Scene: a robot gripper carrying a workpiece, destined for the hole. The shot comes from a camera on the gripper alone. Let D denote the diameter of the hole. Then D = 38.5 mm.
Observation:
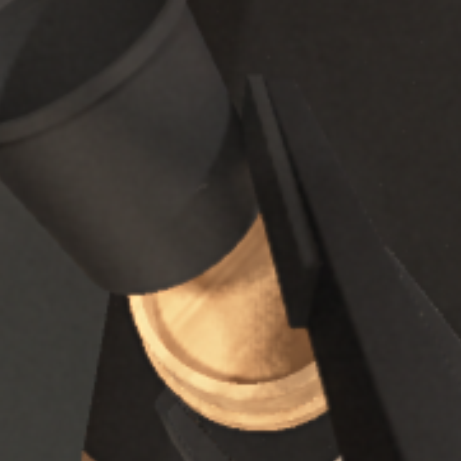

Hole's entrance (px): [242, 275]
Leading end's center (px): [168, 211]
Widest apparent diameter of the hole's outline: 213 px
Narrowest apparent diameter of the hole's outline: 204 px
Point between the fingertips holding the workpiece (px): [91, 102]
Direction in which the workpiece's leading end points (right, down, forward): [0.49, 0.74, 0.46]
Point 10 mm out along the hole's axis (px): [236, 256]
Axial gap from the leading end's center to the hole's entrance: 36.1 mm
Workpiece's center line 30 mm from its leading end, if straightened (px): [124, 113]
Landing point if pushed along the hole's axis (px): [203, 287]
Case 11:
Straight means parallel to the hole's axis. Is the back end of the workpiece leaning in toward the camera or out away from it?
away
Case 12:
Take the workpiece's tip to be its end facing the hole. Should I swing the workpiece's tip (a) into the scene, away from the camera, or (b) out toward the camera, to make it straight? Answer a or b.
a
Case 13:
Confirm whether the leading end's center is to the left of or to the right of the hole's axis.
Left
